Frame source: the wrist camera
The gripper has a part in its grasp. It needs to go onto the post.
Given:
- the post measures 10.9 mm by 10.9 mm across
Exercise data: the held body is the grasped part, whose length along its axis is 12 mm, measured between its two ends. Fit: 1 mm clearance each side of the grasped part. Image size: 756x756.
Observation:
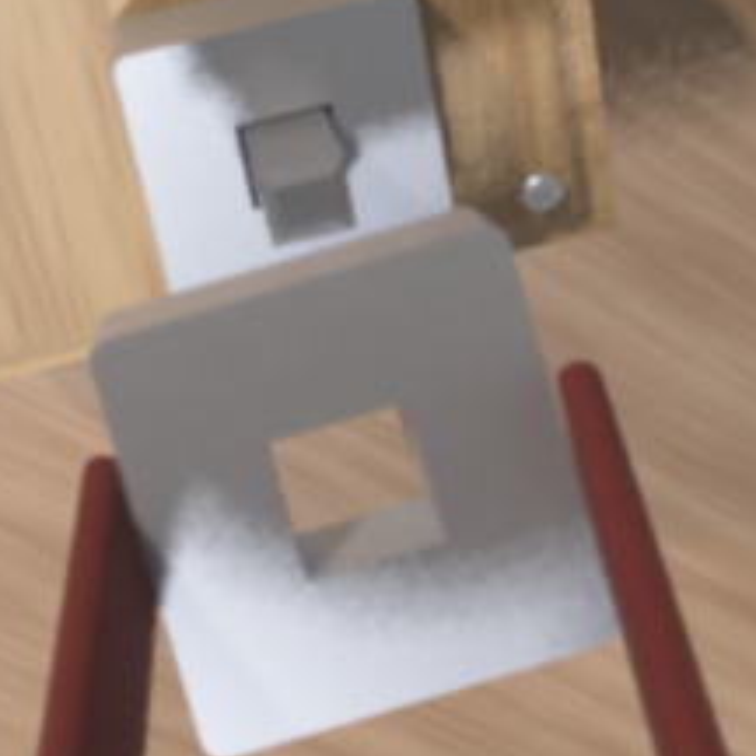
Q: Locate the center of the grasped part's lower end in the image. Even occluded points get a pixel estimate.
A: (340, 452)
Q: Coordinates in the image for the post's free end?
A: (310, 208)
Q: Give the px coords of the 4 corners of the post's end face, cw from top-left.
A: (273, 188), (335, 173), (345, 227), (285, 241)
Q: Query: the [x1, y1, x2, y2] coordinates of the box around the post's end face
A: [273, 173, 345, 241]
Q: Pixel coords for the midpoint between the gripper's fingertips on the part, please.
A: (352, 480)
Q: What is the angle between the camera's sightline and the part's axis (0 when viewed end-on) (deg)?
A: 18
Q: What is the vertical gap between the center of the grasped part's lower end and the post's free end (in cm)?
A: 4.55
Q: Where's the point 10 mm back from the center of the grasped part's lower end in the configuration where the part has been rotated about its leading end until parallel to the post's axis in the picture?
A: (362, 522)
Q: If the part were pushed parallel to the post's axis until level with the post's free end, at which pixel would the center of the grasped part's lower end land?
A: (266, 215)
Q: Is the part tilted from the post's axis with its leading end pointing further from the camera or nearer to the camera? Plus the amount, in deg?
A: 22 degrees further
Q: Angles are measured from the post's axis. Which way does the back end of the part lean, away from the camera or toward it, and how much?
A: Toward the camera, 22 degrees.
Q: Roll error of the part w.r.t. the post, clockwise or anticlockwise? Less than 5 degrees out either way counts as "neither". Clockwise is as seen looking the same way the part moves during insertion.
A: neither
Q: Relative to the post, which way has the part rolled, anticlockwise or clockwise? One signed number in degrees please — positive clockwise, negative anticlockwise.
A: -3
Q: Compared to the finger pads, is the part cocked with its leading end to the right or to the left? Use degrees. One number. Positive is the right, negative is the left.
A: -9
